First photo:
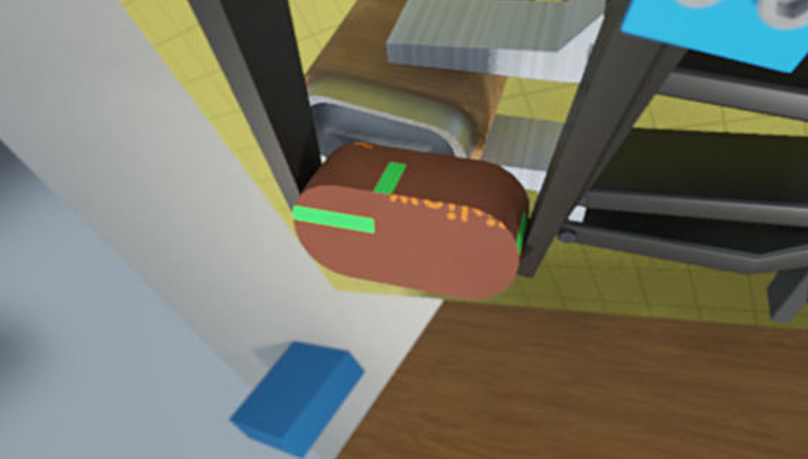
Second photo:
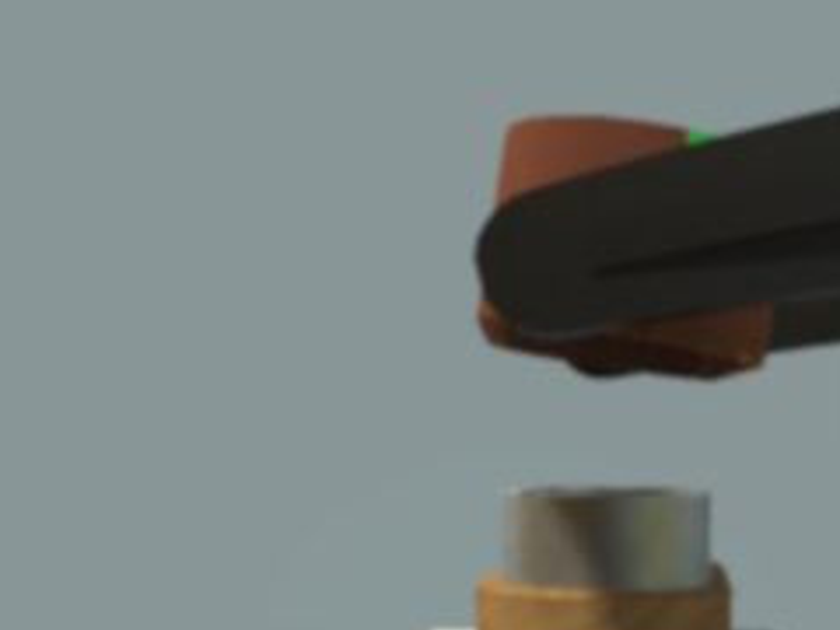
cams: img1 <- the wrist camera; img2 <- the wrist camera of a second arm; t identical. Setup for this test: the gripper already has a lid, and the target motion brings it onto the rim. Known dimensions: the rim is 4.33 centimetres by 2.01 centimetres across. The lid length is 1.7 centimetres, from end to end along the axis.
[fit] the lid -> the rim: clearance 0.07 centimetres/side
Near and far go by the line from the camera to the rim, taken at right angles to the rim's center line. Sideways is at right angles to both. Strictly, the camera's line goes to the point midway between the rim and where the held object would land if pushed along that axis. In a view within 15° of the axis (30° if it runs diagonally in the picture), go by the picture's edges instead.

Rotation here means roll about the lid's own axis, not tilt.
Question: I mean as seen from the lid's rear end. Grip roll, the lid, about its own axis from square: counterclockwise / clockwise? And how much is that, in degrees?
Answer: Counterclockwise, 7.4°
